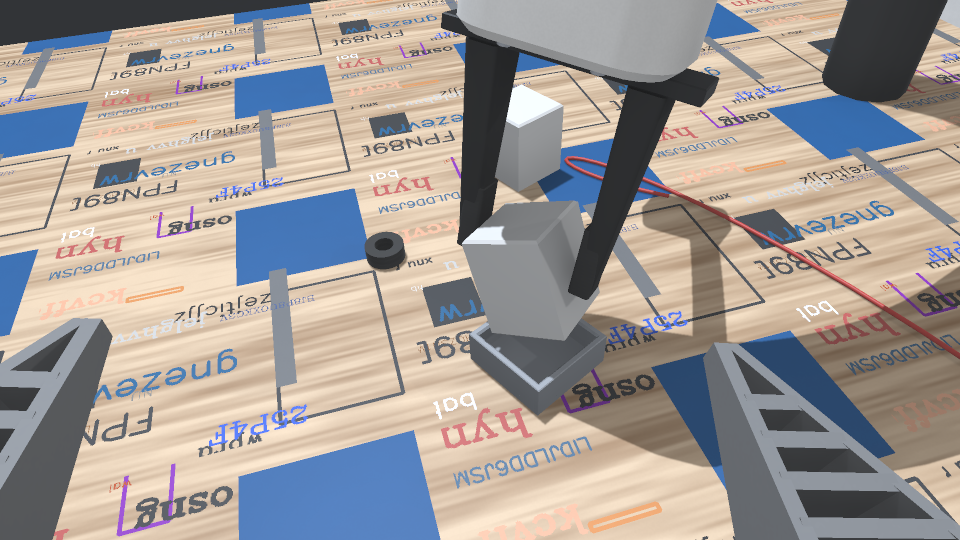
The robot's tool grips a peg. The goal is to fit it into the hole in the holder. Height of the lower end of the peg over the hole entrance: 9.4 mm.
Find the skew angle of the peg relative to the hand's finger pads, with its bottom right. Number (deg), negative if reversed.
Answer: 25
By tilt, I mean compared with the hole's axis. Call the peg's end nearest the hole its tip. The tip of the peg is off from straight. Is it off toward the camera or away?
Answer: toward
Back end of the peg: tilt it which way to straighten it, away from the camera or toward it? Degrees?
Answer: Toward the camera, 15°
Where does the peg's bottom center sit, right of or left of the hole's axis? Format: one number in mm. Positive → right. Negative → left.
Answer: 3.8
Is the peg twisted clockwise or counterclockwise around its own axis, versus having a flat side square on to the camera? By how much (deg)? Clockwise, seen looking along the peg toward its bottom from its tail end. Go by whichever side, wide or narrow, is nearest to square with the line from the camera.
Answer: 36° clockwise
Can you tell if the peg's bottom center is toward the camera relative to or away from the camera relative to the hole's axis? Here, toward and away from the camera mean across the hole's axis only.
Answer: away
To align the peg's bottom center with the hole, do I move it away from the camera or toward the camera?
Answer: toward
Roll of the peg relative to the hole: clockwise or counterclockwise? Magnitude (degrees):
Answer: 18° counterclockwise
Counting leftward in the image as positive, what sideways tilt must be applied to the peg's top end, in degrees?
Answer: -16°
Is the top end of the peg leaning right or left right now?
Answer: Left
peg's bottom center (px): [546, 314]
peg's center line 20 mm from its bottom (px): [535, 276]
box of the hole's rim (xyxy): [478, 292, 596, 382]
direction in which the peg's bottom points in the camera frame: [0.28, 0.86, 0.43]
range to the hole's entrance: 29.4 cm
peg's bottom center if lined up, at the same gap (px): [538, 321]
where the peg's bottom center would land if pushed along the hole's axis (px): [546, 328]
